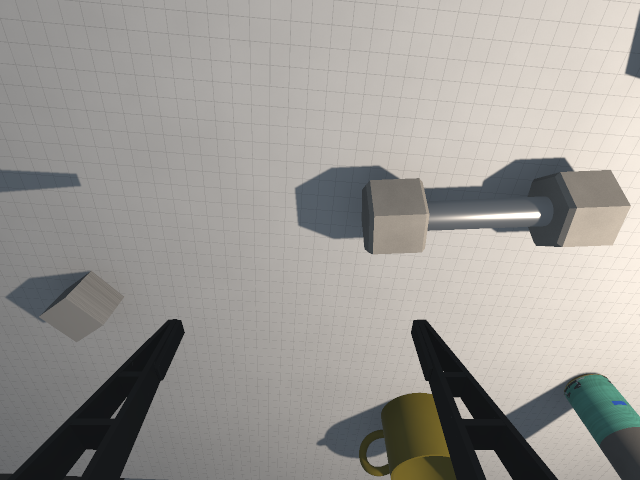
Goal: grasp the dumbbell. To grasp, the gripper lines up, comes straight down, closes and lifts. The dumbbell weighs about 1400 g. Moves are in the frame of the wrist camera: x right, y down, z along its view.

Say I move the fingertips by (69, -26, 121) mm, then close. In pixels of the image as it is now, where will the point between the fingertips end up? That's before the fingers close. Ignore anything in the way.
(397, 252)

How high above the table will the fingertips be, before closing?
56 mm

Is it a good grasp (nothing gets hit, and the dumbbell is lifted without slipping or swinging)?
No

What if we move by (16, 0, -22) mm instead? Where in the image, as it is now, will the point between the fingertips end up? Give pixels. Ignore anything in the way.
(337, 341)
